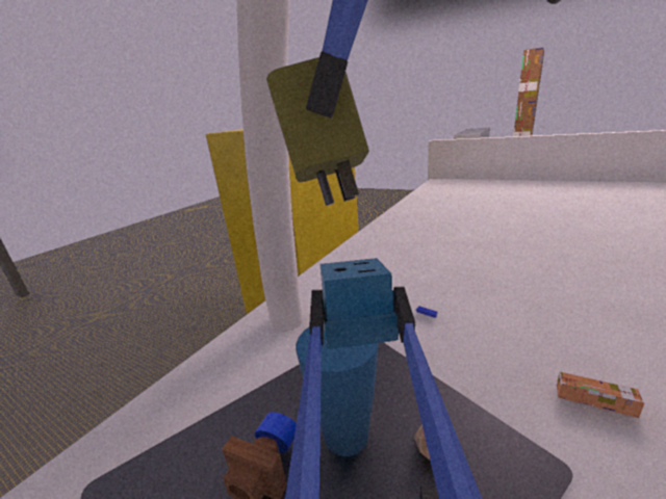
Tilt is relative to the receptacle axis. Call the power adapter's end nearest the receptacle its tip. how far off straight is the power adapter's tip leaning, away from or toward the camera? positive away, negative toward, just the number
-11°
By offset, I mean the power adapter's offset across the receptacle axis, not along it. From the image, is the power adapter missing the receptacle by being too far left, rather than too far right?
Yes
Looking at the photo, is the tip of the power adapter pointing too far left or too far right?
It's pointing too far right.
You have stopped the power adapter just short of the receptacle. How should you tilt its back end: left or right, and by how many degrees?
Right, 13°
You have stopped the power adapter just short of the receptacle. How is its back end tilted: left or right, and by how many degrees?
Left, 13°
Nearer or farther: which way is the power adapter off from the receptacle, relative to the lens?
Farther
